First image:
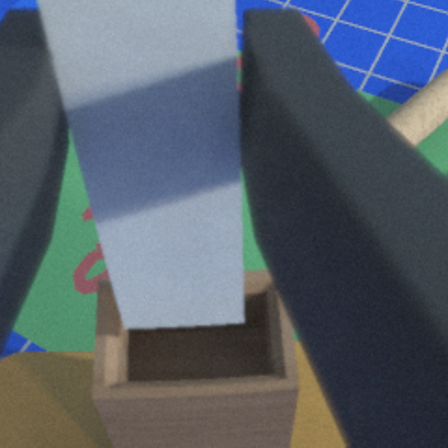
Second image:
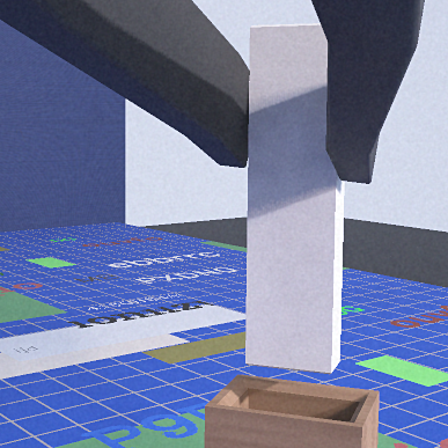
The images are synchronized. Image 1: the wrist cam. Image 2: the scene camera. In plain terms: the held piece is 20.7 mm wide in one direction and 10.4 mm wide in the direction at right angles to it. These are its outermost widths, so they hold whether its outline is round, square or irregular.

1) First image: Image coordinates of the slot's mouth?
(193, 333)
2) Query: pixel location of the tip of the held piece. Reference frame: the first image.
(183, 302)
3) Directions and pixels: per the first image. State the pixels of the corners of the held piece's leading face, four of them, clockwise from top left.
(128, 282), (237, 276), (241, 321), (127, 327)
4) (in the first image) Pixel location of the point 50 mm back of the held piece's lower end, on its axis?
(158, 125)
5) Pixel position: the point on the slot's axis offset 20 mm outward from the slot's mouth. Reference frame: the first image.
(187, 282)
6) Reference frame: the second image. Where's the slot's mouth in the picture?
(294, 398)
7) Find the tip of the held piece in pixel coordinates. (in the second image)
(292, 364)
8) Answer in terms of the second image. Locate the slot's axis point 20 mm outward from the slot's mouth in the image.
(296, 315)
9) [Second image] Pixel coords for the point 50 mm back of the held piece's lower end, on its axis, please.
(296, 156)
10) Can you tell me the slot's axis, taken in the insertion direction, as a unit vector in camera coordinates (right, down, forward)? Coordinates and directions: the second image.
[-0.01, 0.99, 0.10]
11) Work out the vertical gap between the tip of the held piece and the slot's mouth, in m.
0.007 m
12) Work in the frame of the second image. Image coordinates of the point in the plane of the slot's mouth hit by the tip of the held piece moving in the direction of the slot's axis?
(292, 393)
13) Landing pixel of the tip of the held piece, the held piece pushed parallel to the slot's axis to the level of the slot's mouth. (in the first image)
(186, 319)
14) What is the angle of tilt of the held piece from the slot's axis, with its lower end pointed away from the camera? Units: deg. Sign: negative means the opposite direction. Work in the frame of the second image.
0
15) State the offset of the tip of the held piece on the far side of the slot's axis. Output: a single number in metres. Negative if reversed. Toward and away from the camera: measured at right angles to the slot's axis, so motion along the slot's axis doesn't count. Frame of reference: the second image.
0.003
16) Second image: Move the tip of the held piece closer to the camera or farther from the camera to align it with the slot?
Closer
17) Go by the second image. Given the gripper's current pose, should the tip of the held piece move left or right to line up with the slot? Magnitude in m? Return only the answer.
Right, 0.001 m
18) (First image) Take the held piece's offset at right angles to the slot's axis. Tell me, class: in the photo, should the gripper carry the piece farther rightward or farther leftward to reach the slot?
It should carry it farther rightward.
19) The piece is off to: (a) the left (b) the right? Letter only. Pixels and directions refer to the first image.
a
